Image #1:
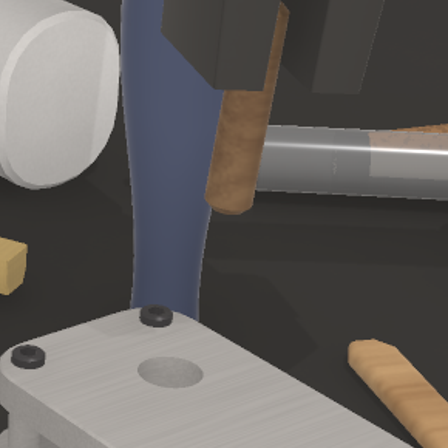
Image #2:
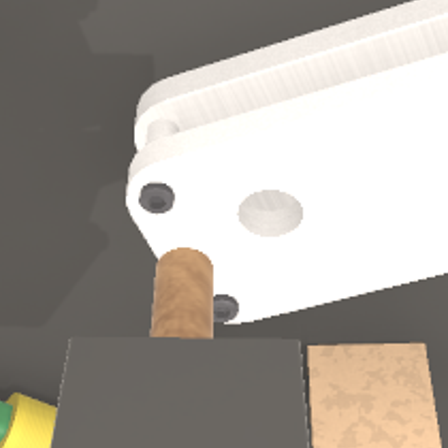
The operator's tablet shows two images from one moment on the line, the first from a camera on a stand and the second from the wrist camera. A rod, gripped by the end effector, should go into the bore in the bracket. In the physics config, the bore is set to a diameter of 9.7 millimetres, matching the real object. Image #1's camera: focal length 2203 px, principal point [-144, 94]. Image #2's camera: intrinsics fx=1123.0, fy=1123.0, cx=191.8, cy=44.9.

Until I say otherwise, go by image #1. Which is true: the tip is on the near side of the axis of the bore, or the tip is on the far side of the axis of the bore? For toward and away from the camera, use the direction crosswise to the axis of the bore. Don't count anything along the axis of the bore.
Far side
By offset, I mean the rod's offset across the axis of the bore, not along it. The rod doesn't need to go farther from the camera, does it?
No, it doesn't.
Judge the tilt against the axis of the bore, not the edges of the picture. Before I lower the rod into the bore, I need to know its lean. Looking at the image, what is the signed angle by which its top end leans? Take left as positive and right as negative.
-5°
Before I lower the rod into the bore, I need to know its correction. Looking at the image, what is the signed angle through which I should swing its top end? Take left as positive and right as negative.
5°
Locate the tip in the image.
[226, 208]
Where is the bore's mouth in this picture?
[170, 372]
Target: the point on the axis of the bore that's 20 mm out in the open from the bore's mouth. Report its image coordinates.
[179, 250]
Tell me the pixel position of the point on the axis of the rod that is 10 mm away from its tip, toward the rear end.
[238, 147]
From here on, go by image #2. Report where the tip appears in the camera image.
[185, 263]
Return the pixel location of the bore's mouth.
[270, 213]
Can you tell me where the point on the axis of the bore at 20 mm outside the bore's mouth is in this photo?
[272, 321]
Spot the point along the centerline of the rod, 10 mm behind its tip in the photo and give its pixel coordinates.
[182, 320]
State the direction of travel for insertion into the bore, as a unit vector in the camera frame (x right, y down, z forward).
[0.04, -0.58, 0.81]
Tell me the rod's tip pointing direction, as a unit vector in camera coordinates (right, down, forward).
[0.03, -0.50, 0.86]
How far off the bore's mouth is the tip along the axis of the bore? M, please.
0.0208 m
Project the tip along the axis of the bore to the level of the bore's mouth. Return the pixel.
[191, 153]
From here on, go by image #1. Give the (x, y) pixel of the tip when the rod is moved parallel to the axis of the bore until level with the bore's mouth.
[216, 330]
